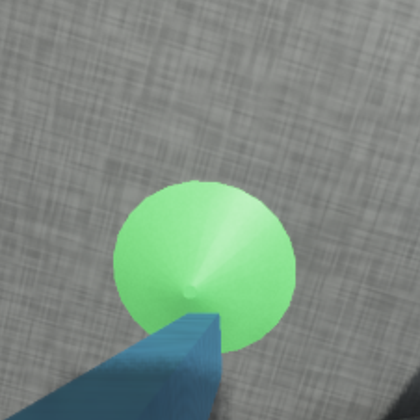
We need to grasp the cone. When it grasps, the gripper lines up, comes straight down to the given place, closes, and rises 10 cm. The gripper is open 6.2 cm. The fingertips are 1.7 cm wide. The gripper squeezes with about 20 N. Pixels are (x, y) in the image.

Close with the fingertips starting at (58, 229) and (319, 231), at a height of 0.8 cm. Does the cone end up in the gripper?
No
